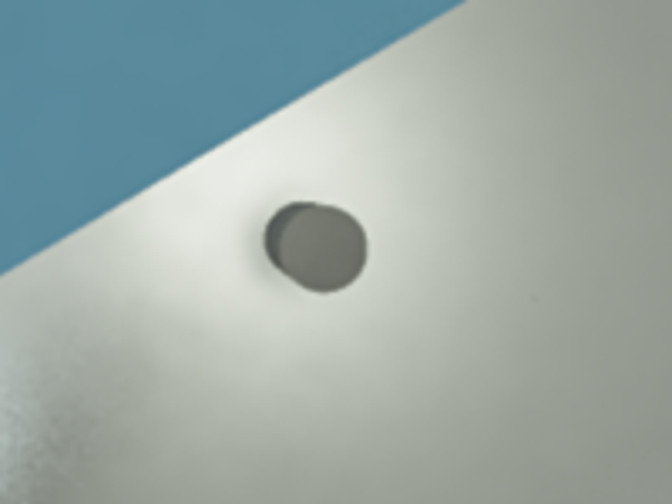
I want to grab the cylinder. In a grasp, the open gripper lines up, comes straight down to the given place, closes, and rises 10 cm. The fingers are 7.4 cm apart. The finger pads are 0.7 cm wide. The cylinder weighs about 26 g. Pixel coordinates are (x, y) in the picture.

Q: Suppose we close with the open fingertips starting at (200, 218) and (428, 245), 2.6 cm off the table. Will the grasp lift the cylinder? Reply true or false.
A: true
